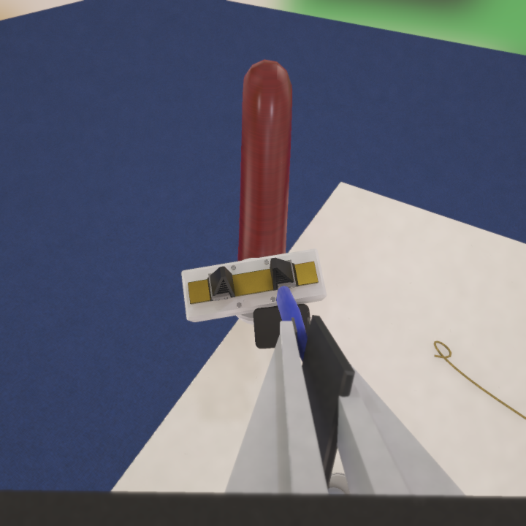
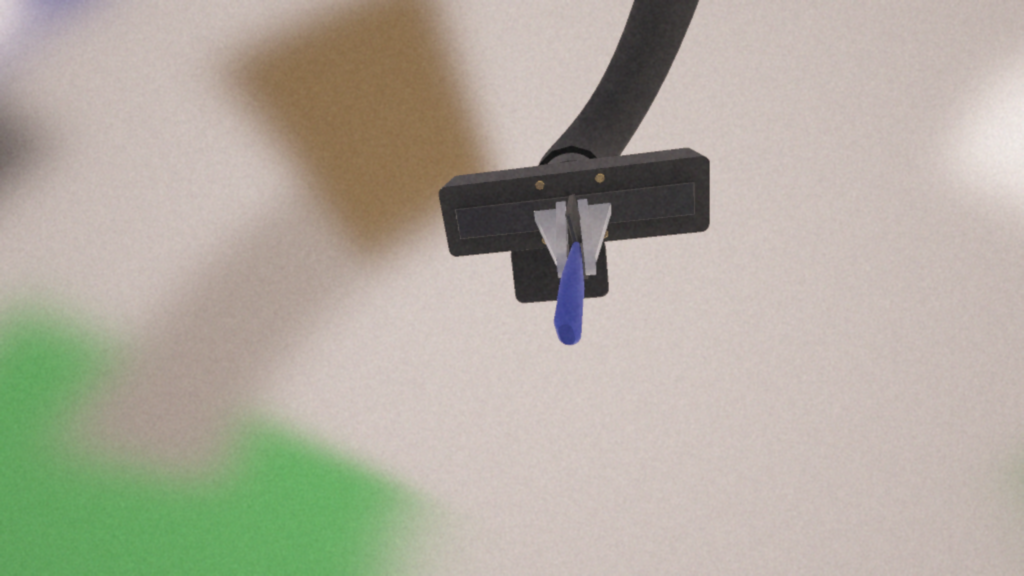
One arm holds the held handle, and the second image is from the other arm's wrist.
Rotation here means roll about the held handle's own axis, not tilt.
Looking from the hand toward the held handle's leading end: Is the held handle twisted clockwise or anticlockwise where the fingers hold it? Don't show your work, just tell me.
clockwise
